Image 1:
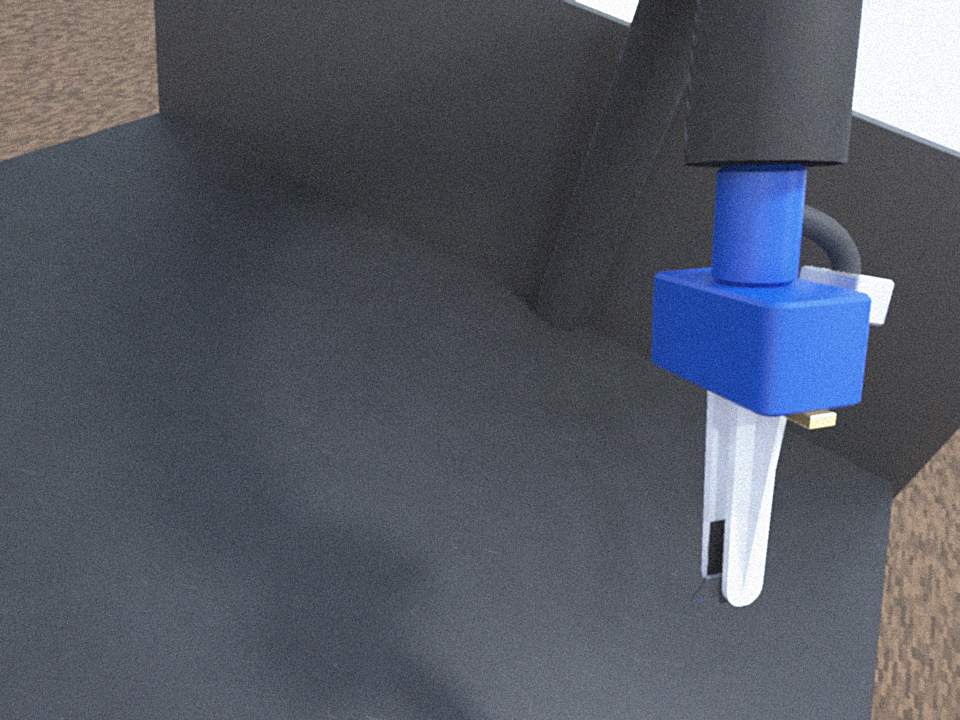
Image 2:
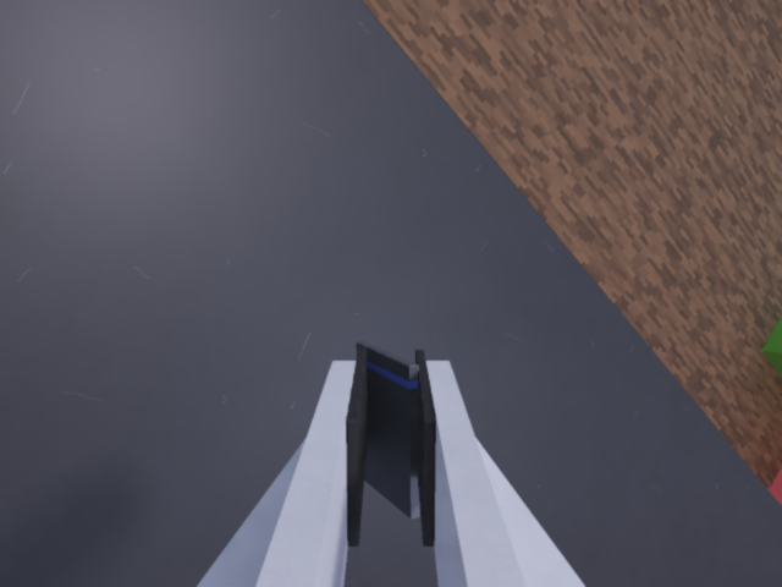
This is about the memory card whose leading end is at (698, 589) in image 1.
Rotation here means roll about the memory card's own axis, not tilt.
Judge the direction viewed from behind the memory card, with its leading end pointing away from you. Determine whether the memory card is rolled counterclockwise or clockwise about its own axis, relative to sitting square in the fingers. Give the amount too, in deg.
Counterclockwise, 28.2 degrees

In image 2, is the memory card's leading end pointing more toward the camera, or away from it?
Away

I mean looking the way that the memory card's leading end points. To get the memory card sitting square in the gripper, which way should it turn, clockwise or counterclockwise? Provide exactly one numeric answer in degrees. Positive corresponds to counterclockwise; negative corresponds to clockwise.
-28.2
